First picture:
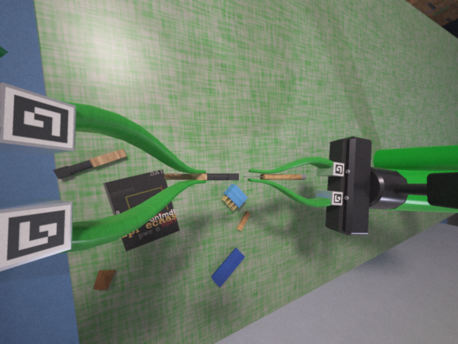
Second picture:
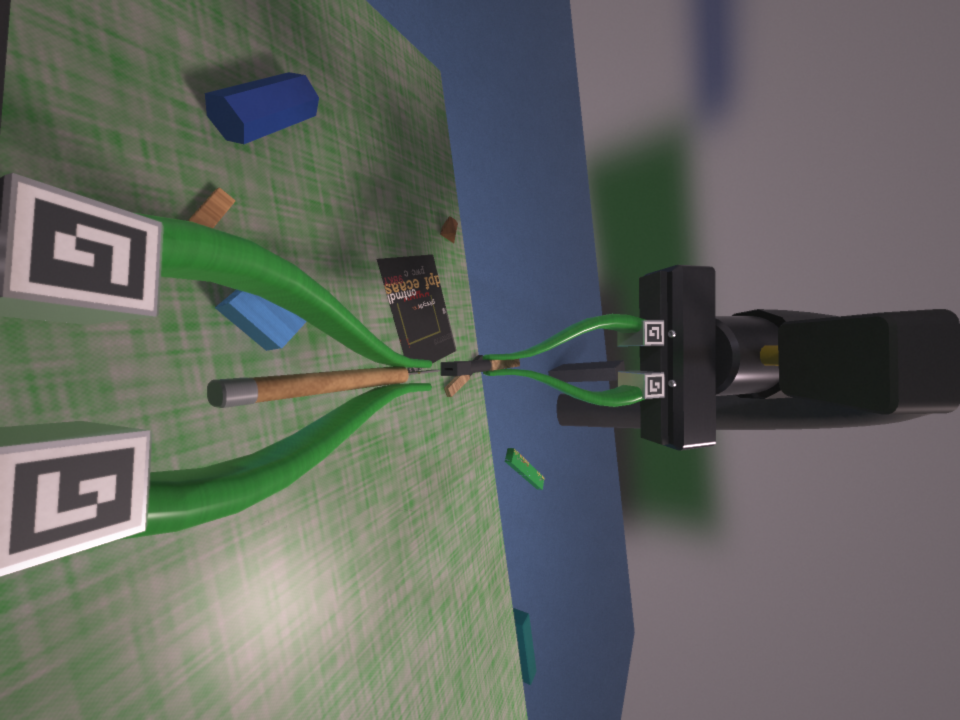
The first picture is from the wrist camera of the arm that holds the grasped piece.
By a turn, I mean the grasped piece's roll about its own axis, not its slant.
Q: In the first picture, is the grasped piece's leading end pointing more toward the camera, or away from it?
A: away
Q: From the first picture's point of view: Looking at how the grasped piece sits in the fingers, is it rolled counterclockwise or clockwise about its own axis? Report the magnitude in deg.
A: 0 deg
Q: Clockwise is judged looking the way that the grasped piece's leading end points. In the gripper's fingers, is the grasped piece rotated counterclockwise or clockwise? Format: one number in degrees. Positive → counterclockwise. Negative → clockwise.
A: 0
